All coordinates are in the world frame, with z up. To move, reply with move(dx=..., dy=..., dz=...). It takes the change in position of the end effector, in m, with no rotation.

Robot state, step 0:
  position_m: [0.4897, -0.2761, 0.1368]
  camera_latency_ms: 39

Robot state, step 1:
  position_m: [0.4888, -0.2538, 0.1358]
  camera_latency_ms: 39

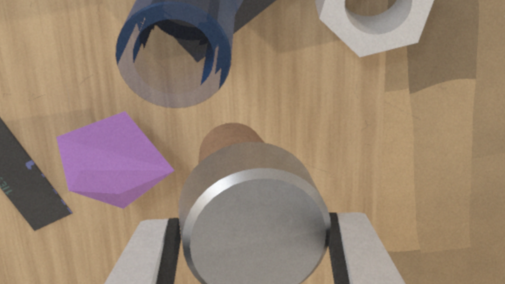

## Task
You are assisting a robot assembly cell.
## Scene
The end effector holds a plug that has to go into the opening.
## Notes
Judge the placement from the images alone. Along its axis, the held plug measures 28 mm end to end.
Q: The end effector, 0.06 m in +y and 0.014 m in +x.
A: move(dx=0.0140, dy=0.0600, dz=0.0000)

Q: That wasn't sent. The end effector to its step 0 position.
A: move(dx=0.0009, dy=-0.0223, dz=0.0010)
